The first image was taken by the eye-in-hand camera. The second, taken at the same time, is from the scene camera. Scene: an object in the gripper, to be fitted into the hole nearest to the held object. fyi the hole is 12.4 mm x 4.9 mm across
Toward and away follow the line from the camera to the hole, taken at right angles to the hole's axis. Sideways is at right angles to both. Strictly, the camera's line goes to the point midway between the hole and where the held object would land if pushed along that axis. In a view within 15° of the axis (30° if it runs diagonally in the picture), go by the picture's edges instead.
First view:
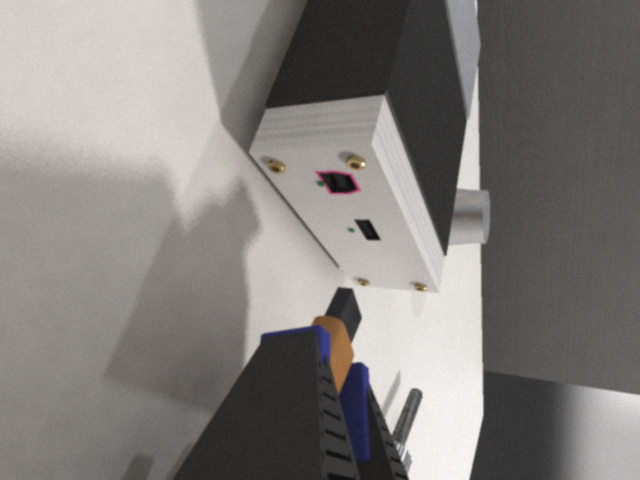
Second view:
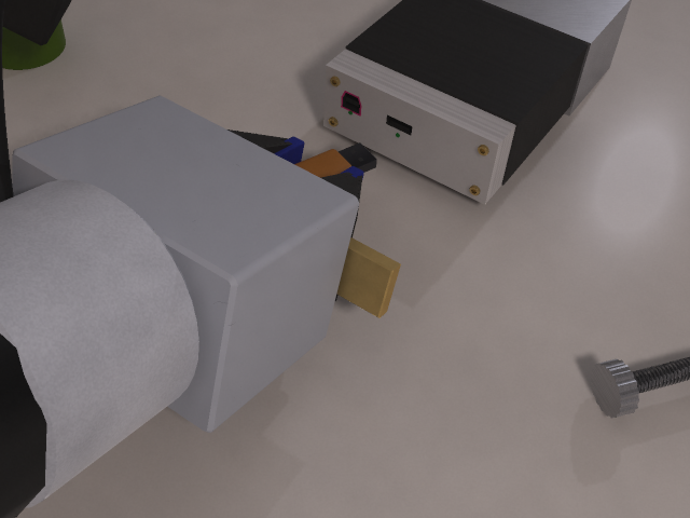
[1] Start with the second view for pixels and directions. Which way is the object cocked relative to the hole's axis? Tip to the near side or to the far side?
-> near side

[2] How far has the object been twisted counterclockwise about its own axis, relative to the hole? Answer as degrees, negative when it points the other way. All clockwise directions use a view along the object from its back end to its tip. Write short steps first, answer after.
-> Across its tip, its midline runs from (359, 146) to (377, 163)
Matched to the hole, that would run from (359, 146) to (377, 163)
So it's rolled about 0°
Answer: 0

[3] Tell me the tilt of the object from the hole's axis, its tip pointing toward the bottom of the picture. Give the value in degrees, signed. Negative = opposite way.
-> 18

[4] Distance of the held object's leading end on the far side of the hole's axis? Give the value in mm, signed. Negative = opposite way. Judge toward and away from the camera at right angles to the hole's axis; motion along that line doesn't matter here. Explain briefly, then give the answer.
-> The second view: tip at (368, 154), hole at (399, 125)
The first view: tip at (350, 302), hole at (367, 230)
Let g be the gap along the axis, d the offset away from the second view's camera, and s the offset downward in the second view
s ≈ 0.0 mm
In the second view it looks 16.8 mm out along the axis: 0.73 g + 0.68 d = 16.8
In the first view it looks 0.0 mm across the axis (right is positive): -1.0 d - 0.09 s = 0.0
Solving: g = 23.0 mm, d = 0.0 mm
Answer: 0.0

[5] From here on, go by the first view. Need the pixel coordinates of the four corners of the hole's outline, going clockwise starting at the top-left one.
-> (353, 219), (369, 219), (381, 240), (366, 240)

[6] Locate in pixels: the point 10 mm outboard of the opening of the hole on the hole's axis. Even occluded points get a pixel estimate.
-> (360, 260)

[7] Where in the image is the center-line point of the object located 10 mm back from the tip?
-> (337, 330)

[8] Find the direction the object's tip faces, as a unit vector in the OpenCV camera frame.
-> [0.37, -0.64, 0.68]

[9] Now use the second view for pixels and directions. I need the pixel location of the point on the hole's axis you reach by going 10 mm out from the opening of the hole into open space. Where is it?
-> (386, 137)

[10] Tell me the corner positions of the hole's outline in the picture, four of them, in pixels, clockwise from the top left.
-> (387, 114), (412, 126), (411, 135), (386, 123)

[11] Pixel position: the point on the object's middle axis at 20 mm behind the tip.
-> (326, 172)

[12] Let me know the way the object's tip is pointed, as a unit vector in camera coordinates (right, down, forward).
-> [0.83, -0.39, 0.40]

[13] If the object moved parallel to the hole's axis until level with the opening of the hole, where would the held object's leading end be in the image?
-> (399, 125)

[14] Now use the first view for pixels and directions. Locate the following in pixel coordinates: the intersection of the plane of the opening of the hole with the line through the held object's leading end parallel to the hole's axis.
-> (367, 230)
